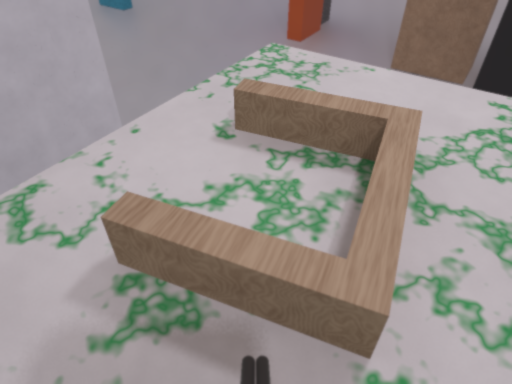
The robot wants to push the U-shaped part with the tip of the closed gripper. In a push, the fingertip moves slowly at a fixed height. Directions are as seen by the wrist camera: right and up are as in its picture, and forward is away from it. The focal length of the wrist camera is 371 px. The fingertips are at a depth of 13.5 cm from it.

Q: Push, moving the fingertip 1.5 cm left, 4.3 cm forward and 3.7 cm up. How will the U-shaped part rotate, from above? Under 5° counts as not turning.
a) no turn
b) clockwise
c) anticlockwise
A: b
